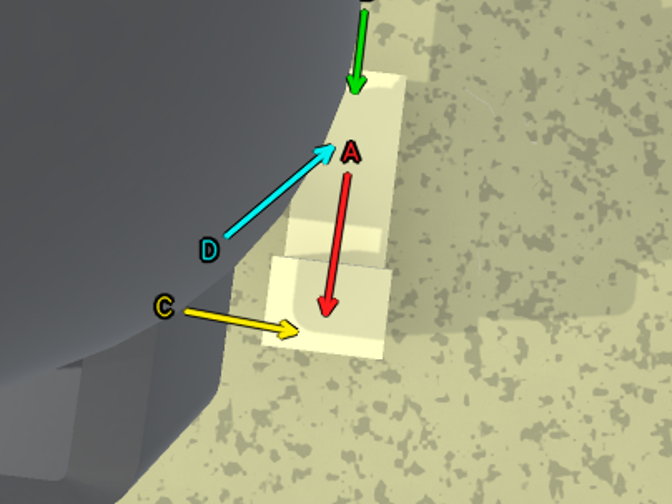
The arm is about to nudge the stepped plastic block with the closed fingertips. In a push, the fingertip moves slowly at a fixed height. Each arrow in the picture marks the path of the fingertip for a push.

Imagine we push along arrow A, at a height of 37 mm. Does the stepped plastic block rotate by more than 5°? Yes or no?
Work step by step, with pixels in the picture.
The push goes from [347, 175] to [325, 313].
In the picture, it goes mostly down.
The center of mass is at [337, 237].
The push's line passes through the center of mass.
Pushing down, through the center of mass, slides it with almost no turn.
Answer: No
